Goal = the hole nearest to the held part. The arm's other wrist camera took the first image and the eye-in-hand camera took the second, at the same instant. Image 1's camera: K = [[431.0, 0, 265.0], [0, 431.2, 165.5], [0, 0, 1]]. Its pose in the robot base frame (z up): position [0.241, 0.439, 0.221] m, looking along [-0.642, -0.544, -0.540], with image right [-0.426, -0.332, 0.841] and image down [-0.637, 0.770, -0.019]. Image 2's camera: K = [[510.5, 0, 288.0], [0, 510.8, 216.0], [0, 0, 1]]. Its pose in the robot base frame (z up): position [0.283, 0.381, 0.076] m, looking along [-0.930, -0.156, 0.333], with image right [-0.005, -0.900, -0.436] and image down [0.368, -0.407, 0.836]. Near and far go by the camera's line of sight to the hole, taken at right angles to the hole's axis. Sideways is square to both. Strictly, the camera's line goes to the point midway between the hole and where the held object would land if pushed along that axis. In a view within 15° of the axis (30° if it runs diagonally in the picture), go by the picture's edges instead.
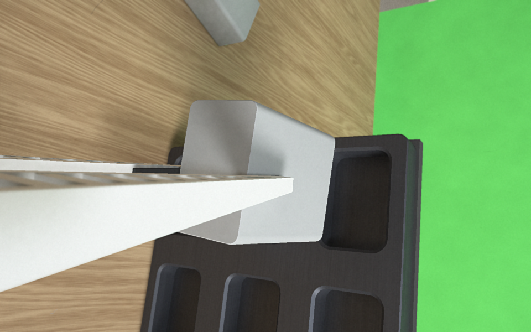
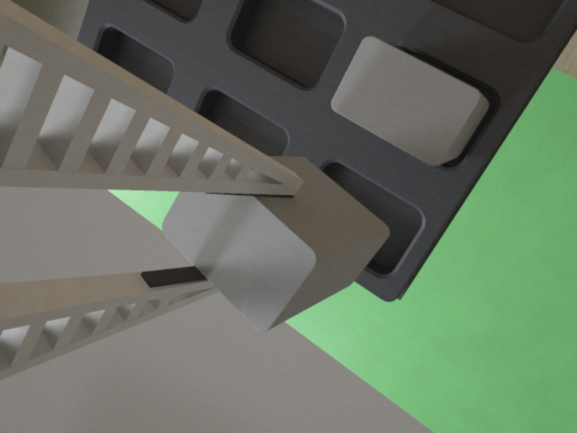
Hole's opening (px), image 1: [353, 198]
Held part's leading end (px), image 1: [299, 184]
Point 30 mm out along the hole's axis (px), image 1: [329, 186]
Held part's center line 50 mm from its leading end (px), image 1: [227, 170]
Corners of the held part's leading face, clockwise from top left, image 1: [278, 132], [336, 135], [321, 242], [264, 230]
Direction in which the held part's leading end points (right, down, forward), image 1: [0.54, 0.13, 0.83]
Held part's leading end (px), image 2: [323, 221]
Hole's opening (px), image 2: [357, 218]
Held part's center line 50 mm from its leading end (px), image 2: [248, 238]
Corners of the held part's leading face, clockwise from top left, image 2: [300, 153], [393, 230], [347, 290], [262, 212]
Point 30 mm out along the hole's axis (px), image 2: [336, 230]
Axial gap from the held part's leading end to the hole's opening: 47.3 mm
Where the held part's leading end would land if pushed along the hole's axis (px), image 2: [359, 204]
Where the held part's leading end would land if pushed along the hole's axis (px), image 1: [341, 202]

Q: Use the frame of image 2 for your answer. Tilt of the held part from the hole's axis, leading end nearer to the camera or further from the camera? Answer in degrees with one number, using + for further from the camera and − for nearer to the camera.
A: -3

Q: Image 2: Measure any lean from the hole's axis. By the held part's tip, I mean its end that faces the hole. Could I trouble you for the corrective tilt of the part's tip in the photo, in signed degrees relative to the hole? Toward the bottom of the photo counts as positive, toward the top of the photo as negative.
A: -5°

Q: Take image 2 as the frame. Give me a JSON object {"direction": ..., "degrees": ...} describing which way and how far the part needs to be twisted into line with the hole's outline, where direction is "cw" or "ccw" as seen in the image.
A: {"direction": "ccw", "degrees": 6}

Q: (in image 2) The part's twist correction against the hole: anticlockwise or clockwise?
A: The twist correction is anticlockwise.

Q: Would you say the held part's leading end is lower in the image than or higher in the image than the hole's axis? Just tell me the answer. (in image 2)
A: Higher

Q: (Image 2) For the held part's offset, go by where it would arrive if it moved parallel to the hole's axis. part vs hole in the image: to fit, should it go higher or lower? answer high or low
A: low

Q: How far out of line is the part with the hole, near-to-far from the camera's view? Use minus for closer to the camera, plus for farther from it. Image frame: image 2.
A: -3.8 mm

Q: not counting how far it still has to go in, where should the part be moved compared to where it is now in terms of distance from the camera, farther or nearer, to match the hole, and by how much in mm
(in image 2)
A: farther, 3.8 mm

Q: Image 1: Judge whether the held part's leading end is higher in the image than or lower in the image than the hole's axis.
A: Lower

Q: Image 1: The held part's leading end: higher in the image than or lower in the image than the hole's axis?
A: Lower

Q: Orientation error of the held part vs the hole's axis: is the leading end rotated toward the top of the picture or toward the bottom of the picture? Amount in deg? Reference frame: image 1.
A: Up, 6 degrees
